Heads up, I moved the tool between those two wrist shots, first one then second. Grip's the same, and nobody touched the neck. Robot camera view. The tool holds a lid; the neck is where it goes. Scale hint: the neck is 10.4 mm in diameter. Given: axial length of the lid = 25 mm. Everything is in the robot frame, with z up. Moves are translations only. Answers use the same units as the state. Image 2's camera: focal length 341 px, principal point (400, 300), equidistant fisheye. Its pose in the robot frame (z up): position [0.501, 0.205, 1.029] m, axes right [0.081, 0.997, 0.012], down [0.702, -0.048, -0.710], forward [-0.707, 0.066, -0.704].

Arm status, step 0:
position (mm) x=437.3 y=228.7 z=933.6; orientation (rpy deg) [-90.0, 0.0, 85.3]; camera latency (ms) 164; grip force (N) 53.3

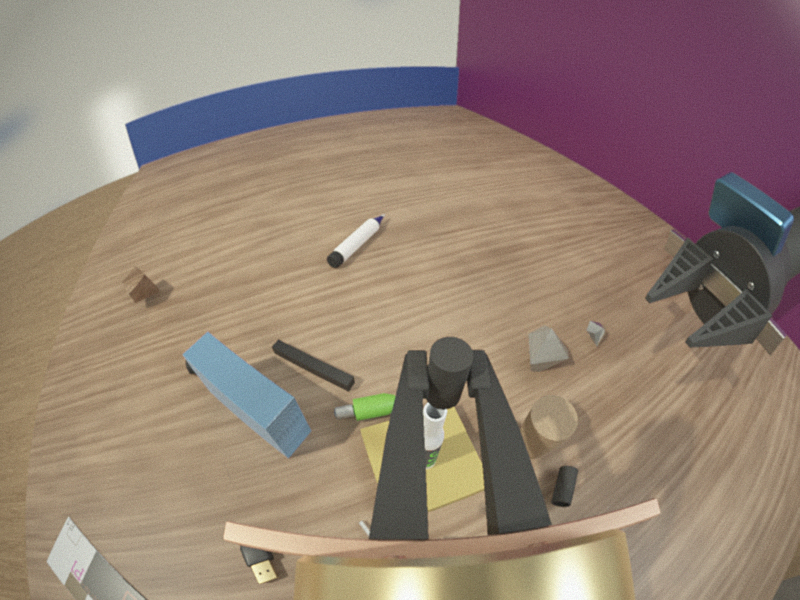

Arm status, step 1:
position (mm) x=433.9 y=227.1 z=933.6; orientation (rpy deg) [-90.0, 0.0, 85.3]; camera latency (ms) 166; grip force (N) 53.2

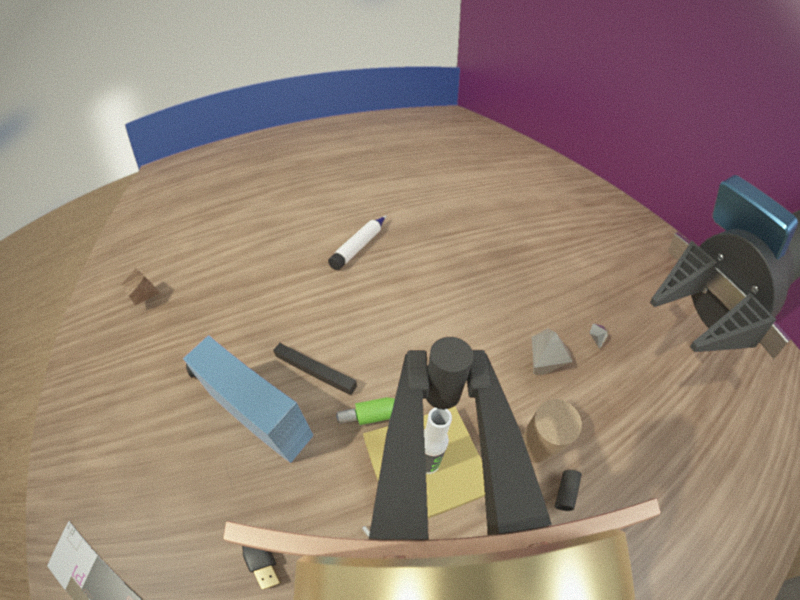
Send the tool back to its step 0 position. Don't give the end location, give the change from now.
x=3.4 y=1.6 z=0.0
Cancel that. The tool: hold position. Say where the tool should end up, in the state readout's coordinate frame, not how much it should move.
x=433.9 y=227.1 z=933.6
